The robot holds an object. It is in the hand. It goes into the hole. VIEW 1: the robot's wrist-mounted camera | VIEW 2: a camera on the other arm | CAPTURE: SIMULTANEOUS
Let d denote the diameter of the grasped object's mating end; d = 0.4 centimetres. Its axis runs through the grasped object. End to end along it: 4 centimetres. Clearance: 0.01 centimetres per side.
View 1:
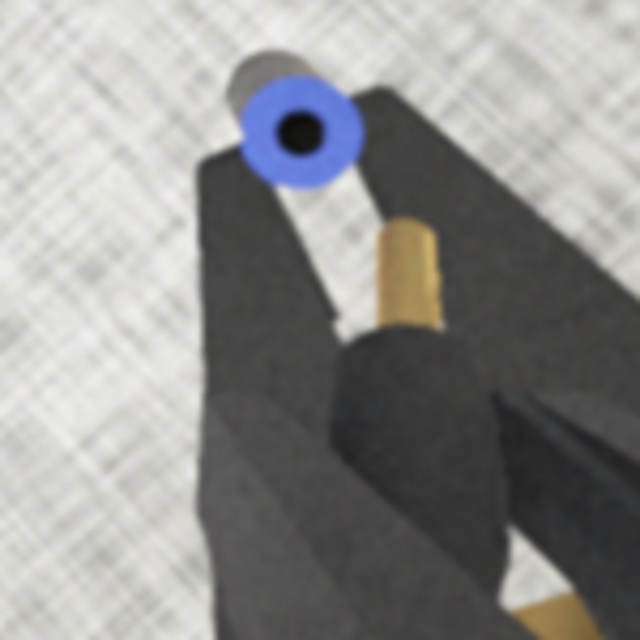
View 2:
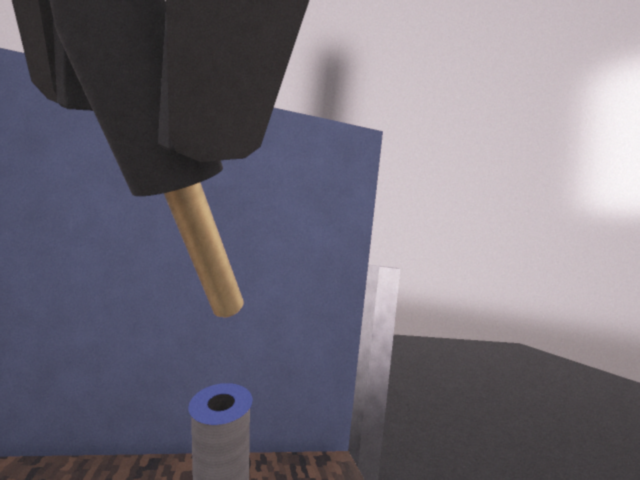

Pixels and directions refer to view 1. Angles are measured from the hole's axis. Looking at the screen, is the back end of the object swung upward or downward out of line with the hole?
downward

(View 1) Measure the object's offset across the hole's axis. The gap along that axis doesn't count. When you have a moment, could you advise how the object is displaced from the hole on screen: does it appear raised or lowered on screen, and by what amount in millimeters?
Lowered, 4.4 mm

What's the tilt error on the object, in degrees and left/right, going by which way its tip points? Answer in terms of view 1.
7° right

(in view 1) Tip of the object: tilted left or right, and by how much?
Right by 7°

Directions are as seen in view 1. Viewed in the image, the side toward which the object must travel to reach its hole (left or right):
Left

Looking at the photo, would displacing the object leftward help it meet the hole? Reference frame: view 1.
Yes

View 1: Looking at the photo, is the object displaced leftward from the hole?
No
